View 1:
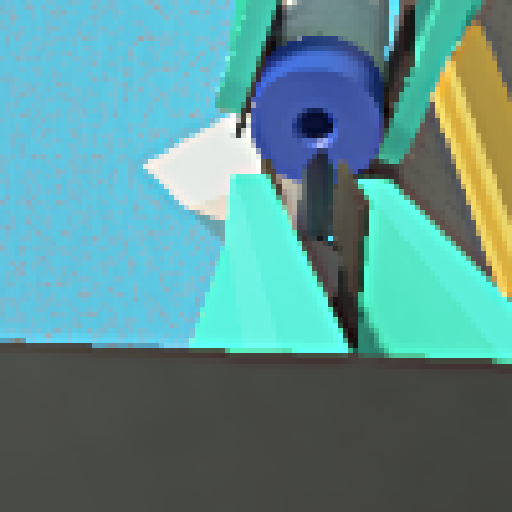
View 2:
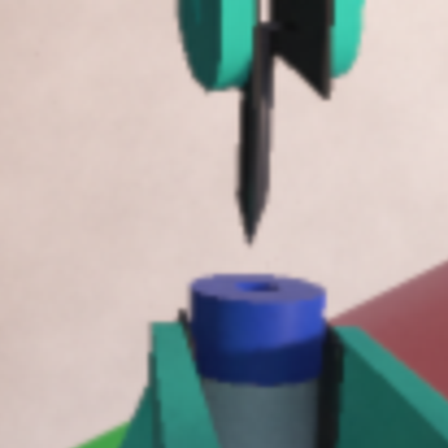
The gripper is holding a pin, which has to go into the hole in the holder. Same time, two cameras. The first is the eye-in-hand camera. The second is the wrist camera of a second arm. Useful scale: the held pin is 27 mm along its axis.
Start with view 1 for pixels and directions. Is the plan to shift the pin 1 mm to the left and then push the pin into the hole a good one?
Yes. It's already straight, so go ahead.

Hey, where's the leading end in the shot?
(322, 150)

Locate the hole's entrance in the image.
(315, 128)

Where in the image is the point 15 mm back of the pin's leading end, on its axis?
(313, 214)

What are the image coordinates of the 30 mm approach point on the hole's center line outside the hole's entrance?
(295, 258)

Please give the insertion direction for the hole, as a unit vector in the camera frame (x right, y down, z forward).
[0.11, -0.60, 0.79]

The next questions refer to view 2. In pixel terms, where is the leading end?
(249, 245)

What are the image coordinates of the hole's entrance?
(257, 287)

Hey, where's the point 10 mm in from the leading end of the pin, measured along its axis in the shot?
(253, 162)

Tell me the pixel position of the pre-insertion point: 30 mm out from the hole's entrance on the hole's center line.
(270, 37)

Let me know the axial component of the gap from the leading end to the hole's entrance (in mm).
5

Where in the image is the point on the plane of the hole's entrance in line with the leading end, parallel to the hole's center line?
(247, 286)

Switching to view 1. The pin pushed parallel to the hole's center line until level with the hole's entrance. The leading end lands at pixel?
(325, 130)
